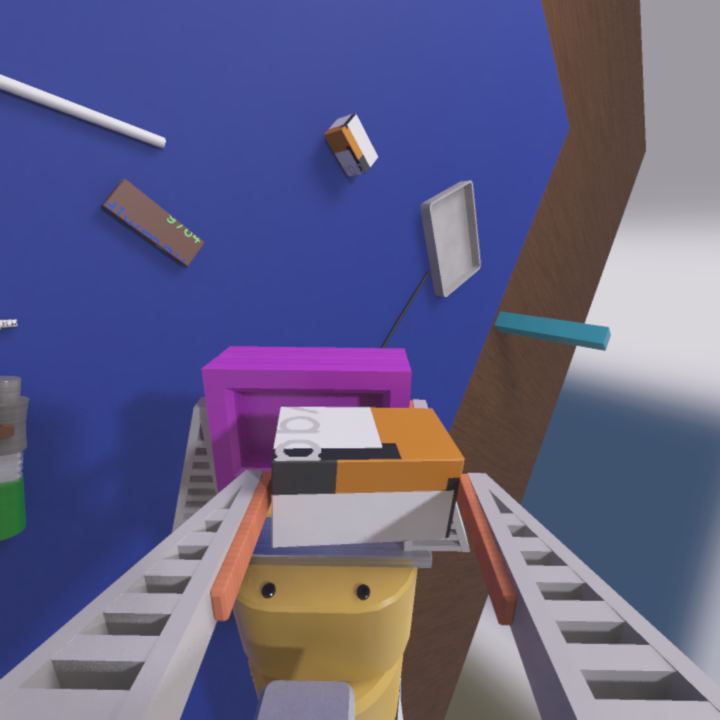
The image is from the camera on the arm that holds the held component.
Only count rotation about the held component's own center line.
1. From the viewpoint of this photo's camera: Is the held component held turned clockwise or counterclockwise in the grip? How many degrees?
4° clockwise
